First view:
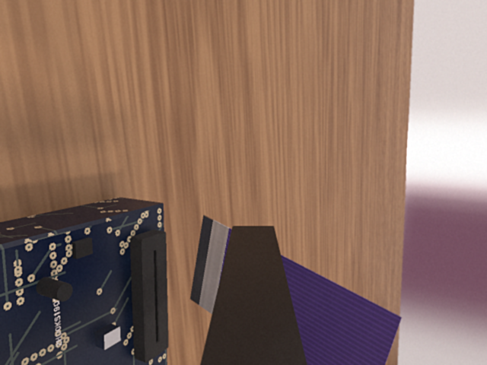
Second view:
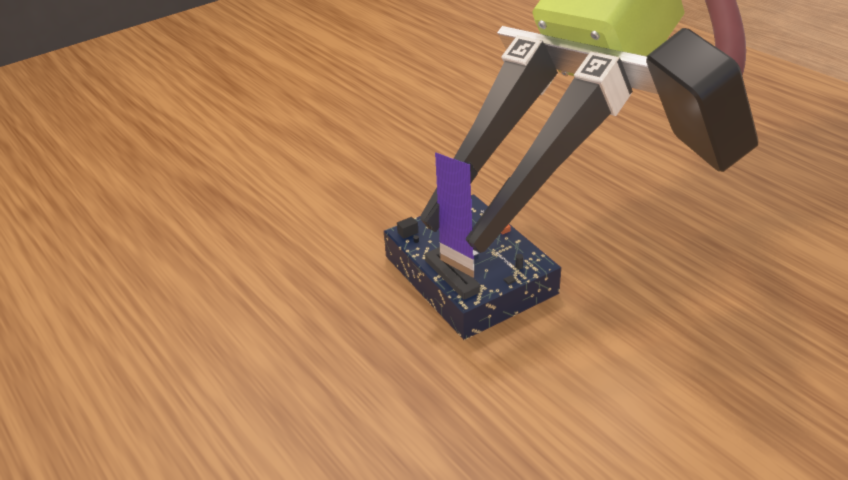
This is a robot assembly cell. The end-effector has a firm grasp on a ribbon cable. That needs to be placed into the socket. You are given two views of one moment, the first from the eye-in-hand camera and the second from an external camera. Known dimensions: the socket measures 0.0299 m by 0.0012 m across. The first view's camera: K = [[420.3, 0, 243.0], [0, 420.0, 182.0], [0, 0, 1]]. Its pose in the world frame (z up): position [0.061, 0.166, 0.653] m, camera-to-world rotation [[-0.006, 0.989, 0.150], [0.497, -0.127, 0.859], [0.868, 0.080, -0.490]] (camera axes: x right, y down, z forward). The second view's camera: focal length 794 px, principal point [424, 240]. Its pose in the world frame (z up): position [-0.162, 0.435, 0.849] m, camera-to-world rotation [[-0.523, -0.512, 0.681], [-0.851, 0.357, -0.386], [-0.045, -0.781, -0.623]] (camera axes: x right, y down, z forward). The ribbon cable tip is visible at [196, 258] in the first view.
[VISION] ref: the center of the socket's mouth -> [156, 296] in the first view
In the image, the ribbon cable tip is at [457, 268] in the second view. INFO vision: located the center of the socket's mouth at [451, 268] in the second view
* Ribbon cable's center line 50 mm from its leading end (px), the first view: [344, 347]
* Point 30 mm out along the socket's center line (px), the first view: [239, 319]
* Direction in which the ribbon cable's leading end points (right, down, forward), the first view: [-0.77, -0.33, 0.55]
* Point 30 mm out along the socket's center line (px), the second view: [450, 224]
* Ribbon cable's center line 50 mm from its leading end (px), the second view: [452, 177]
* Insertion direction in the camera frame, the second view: [0.05, 0.78, 0.62]
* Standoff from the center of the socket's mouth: 11.9 mm
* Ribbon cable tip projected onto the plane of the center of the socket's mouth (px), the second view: [457, 285]
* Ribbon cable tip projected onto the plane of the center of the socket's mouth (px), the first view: [166, 252]
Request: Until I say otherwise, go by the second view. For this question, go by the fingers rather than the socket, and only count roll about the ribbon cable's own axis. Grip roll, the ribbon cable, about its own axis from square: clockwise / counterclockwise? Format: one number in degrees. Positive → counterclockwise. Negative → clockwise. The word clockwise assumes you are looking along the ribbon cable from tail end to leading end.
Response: -10.0
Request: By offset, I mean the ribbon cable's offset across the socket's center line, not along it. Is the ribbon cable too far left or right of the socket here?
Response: right
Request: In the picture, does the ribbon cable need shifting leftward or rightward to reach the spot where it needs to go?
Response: It needs shifting leftward.
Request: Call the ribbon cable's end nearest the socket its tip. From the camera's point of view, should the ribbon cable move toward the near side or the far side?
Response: Toward the far side.
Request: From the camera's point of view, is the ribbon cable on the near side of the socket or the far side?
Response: The near side.
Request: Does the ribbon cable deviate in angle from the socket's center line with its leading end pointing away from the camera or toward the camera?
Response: Toward
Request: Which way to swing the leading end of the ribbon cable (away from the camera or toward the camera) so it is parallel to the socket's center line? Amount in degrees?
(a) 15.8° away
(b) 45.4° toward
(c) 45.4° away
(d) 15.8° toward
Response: a
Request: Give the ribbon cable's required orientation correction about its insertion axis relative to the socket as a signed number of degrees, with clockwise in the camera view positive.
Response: 2.9°
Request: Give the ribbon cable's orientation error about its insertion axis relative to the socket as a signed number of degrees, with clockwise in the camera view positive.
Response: -2.9°
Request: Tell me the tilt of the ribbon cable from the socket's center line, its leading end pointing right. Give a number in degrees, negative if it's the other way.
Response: 1.0
